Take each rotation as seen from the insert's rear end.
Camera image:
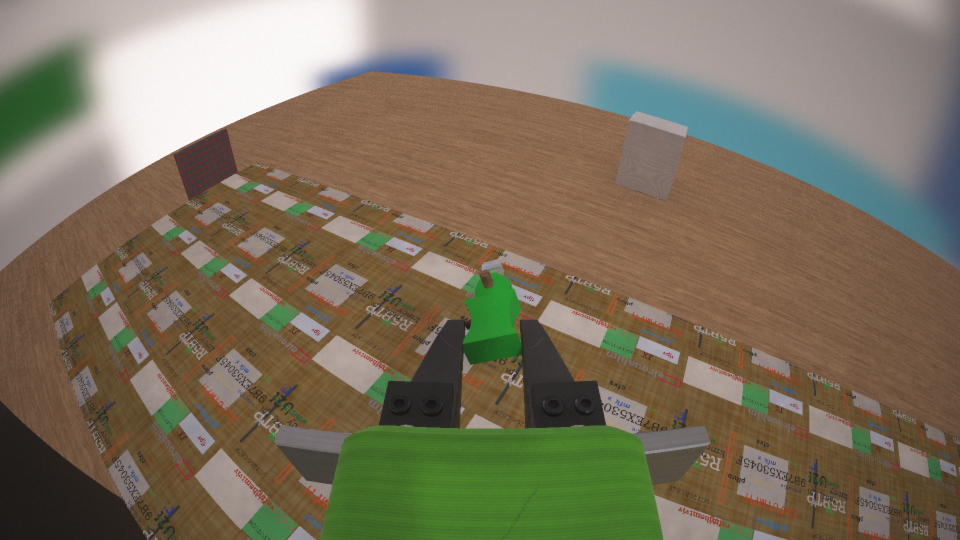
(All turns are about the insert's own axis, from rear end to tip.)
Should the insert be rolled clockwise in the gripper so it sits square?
Yes

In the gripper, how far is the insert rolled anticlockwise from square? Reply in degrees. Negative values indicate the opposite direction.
17
